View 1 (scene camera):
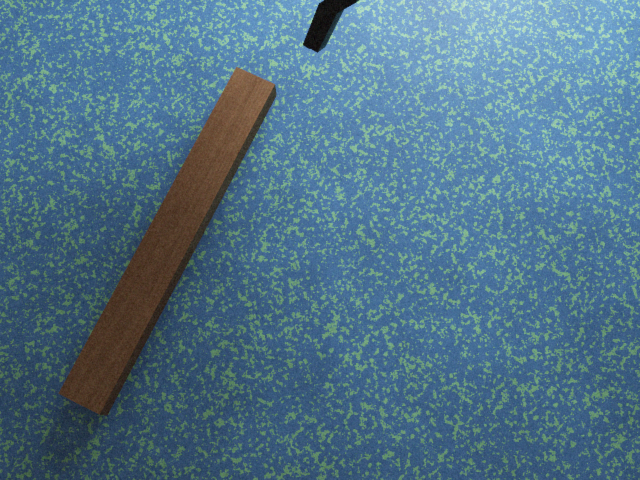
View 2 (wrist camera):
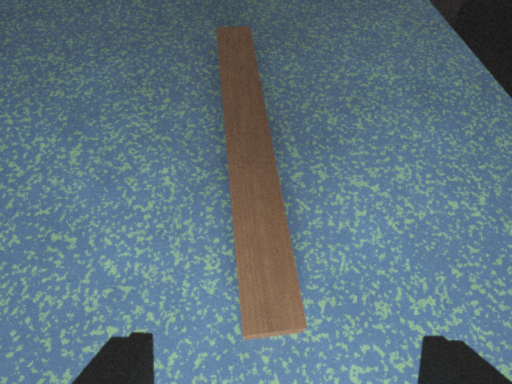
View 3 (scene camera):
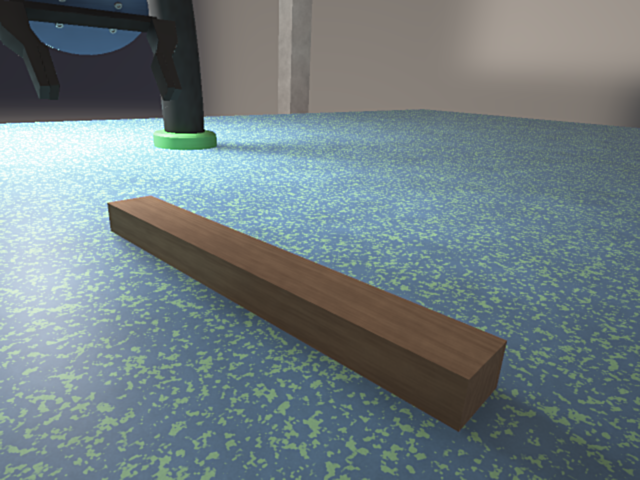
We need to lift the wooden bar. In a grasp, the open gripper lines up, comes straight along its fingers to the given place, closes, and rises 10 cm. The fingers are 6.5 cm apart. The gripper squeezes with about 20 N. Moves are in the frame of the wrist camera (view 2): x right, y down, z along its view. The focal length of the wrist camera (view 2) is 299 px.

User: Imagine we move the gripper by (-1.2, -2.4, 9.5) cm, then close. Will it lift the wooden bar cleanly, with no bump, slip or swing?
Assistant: Yes.
